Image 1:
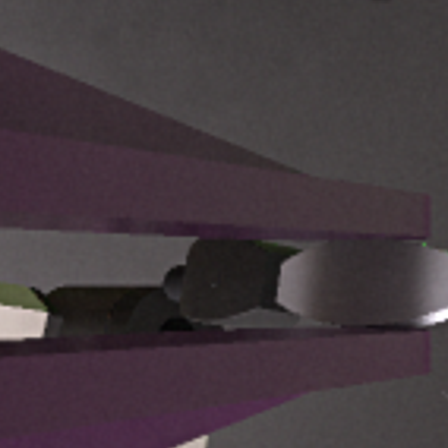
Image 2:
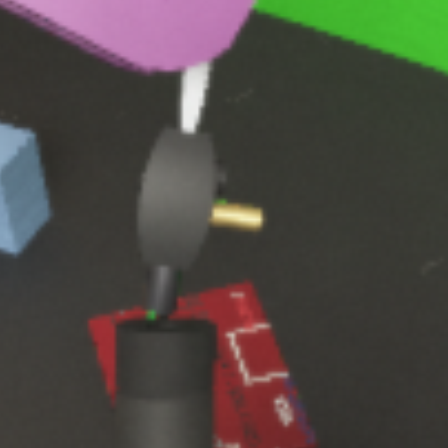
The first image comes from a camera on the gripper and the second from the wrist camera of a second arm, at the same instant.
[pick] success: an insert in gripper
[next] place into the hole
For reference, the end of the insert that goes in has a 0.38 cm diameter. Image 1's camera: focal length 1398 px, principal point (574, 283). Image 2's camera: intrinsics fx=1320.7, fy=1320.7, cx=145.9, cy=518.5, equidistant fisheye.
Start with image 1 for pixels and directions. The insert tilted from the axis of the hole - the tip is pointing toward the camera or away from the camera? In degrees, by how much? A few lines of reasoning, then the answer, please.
If it were straight, the insert would be seen about 20° from end-on
It's seen about 29° from end-on
Its rear end leans 29 - 20 = 9° away from the camera, so its tip points toward the camera
So: 9° toward
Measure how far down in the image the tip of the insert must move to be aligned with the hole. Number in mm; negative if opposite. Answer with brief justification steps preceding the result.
Tip at (178, 283), hole at (176, 335)
Gap along the axis ≈ 0.4 mm
Pushed straight in, it lands at (177, 283)
Its miss has a component of 52.5 px up in the image
Scale that way ≈ 9.34 px/mm
Offset = 52.5 / 9.34 = 5.6 mm
So: 5.6
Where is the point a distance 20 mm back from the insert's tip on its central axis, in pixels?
(282, 283)
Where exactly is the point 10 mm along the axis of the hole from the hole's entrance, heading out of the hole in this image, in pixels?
(212, 338)
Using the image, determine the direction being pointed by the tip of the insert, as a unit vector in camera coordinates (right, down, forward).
[-0.70, 0.00, 0.71]
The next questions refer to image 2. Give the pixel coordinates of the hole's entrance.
(166, 324)
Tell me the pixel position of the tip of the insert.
(158, 311)
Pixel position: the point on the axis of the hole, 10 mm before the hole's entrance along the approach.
(166, 231)
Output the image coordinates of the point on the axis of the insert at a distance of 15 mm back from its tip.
(179, 178)
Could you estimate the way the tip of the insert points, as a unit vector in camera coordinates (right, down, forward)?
[-0.15, 0.94, 0.29]
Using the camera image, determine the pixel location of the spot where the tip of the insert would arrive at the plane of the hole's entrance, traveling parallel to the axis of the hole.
(158, 315)
